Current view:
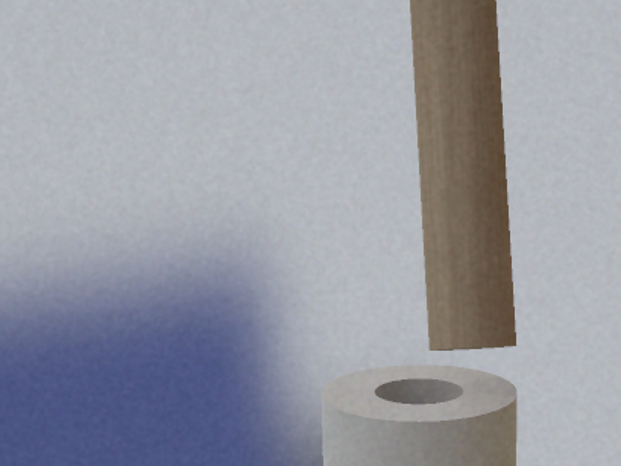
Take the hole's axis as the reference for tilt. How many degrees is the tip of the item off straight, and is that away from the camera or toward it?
16°, toward the camera
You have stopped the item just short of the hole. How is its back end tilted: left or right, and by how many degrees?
Left, 3°
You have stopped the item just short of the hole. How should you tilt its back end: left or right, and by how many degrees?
Right, 3°
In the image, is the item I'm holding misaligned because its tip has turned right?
Yes
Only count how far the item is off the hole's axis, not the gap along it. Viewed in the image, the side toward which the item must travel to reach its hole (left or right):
Left
